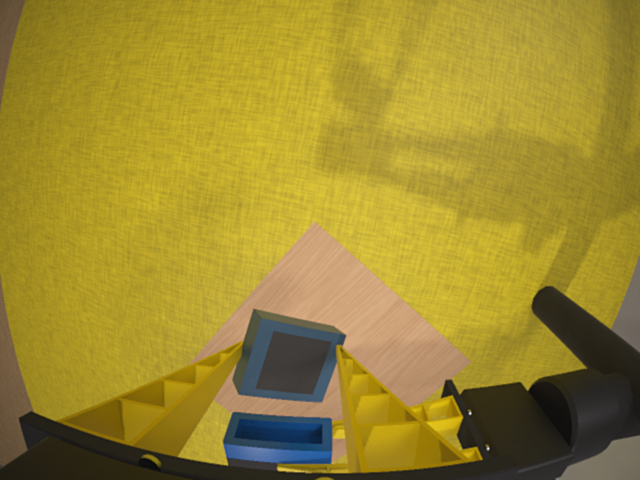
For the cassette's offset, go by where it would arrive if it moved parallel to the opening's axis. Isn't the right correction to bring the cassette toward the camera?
Yes
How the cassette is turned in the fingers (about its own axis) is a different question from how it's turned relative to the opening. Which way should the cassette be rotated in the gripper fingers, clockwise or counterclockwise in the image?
Clockwise
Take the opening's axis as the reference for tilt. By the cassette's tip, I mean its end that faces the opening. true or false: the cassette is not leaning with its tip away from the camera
true
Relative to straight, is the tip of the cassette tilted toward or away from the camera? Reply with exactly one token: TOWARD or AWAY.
TOWARD
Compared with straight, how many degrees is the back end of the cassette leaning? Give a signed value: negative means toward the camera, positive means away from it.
+13°
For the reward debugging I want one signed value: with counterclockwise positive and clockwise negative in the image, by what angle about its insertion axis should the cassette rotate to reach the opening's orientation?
-25°
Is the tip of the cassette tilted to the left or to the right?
The tip is tilted to the left.
